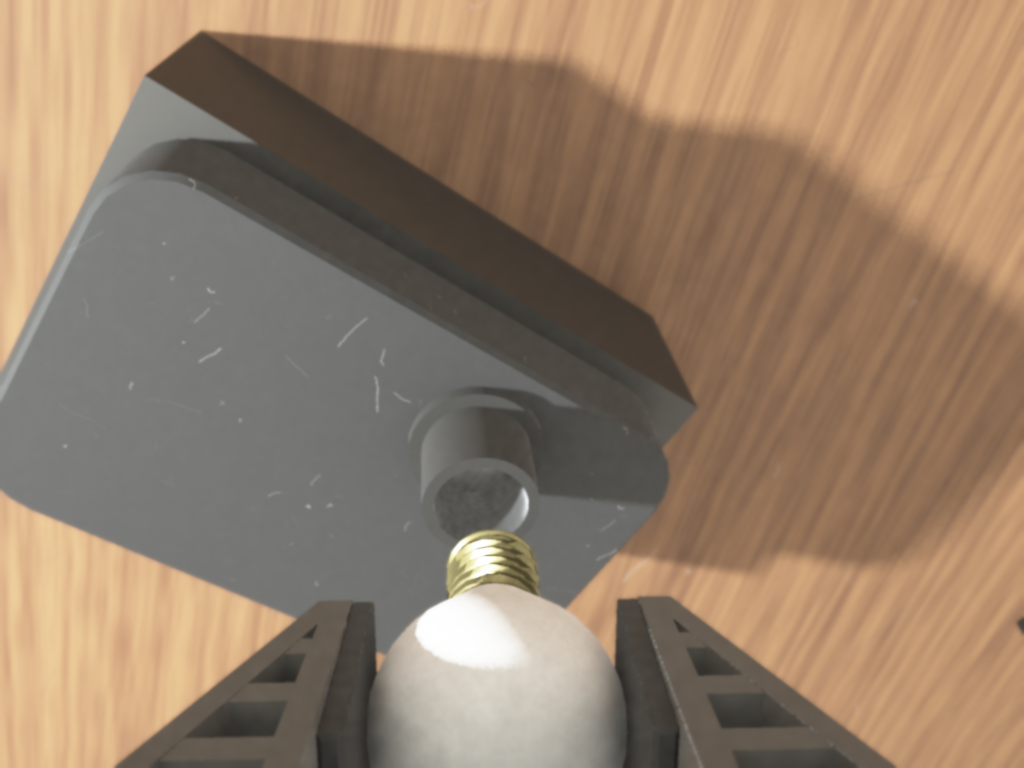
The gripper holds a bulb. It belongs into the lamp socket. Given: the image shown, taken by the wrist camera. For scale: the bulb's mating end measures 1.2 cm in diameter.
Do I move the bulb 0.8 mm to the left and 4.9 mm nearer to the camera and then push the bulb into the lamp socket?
No. Swing the bulb's rear end 2.3° to the right and 5.3° further from the camera, pivoting on its leading end. Then make that move, and guide it straight in.

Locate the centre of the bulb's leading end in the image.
[492, 564]

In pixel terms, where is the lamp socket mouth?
[481, 506]

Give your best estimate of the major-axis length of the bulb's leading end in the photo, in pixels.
87 px

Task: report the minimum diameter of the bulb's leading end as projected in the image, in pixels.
71 px

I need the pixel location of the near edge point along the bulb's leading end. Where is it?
[489, 528]

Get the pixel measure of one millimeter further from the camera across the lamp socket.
5.9

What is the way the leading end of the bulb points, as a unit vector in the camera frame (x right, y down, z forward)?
[-0.04, -0.43, 0.90]

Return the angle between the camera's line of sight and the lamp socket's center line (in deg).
37.8°

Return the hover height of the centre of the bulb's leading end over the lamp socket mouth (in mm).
6.2 mm

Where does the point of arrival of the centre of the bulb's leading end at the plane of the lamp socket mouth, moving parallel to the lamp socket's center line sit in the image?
[489, 534]

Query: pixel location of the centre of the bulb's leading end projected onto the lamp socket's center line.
[483, 536]

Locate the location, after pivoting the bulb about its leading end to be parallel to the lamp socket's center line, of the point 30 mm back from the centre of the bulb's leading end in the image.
[511, 756]
